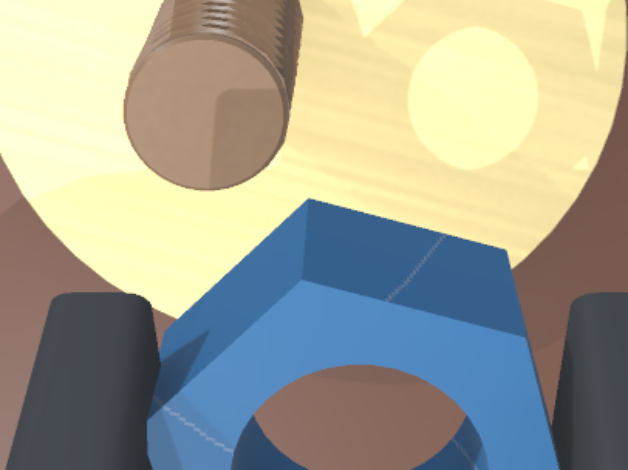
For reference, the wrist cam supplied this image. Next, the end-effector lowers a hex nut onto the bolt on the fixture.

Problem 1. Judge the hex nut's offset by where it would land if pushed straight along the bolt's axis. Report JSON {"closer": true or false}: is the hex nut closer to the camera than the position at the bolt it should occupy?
{"closer": false}
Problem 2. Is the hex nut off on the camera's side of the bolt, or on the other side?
the other side
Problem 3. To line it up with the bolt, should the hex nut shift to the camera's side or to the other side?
the camera's side
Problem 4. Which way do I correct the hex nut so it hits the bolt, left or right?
left
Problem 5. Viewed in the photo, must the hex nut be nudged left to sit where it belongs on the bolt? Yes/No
Yes
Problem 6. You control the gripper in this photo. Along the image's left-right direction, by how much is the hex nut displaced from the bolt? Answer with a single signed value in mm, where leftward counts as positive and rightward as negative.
-11.6 mm
